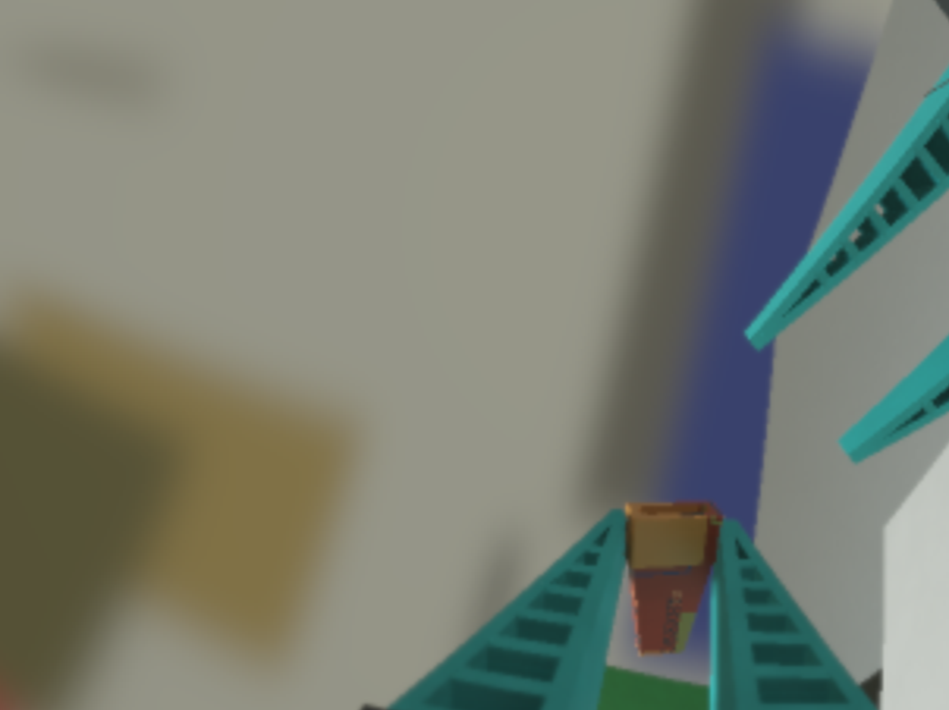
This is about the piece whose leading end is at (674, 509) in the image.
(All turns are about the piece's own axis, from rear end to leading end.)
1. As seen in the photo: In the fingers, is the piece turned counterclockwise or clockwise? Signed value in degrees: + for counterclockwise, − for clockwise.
18
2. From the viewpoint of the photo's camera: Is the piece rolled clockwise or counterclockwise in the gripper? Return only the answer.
Counterclockwise
